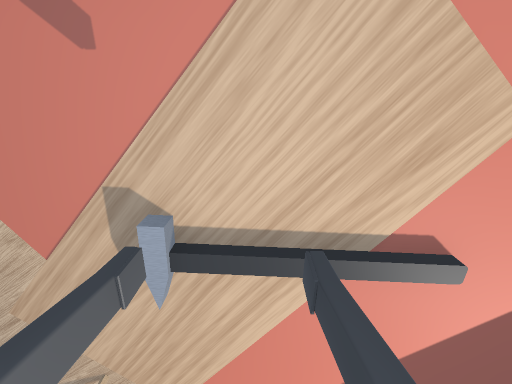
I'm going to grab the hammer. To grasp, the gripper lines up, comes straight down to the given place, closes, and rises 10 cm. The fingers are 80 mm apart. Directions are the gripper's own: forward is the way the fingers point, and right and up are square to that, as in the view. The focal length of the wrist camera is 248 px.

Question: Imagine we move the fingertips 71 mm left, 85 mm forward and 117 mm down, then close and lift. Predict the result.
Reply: The fingers miss it, and close on air.
